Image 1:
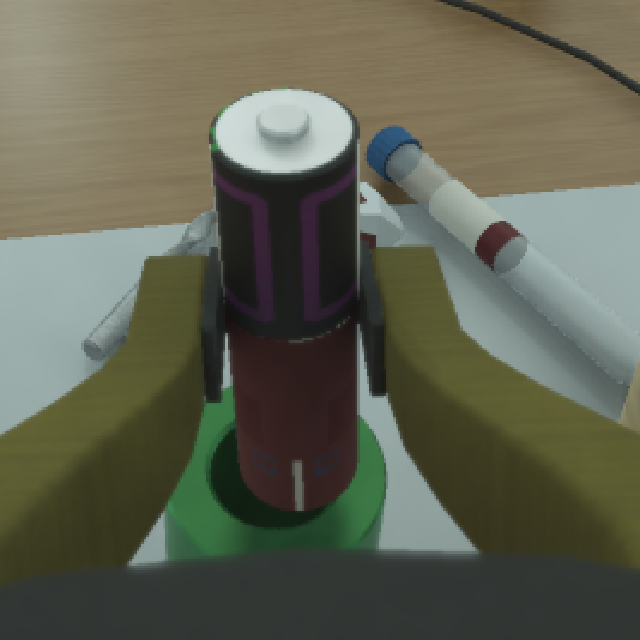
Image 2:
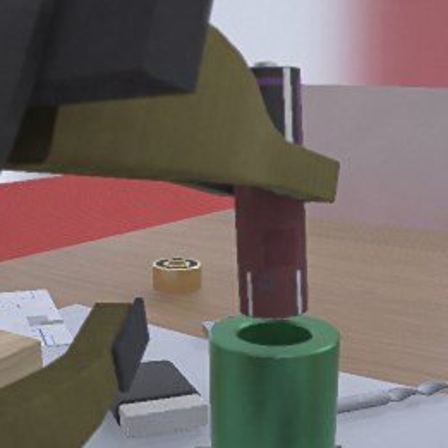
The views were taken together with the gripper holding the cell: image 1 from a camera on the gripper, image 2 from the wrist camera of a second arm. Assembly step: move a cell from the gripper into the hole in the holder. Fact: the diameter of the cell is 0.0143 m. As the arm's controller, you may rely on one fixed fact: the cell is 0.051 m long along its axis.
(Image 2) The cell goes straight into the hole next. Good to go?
No. Tilt the cell's back end 3.4 degrees to the right and 2.1 degrees toward the viewer, pivoting on its tip. Move the cell 4.3 mm away from the viewer. Then push it straight in.
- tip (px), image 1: (298, 459)
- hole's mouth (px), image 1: (274, 466)
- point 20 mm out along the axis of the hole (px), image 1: (279, 358)
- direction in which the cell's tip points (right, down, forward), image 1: [0.05, 0.83, 0.55]
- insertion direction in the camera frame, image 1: [-0.02, 0.84, 0.55]
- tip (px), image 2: (274, 310)
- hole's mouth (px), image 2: (274, 331)
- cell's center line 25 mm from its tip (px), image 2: (269, 191)
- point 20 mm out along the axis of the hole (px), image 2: (276, 242)
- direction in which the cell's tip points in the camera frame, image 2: [0.03, 1.00, 0.08]
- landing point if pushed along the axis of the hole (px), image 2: (273, 338)
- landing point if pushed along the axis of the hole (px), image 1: (296, 490)
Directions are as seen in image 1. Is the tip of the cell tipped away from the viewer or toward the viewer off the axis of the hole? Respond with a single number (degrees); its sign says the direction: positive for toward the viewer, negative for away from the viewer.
-0.8
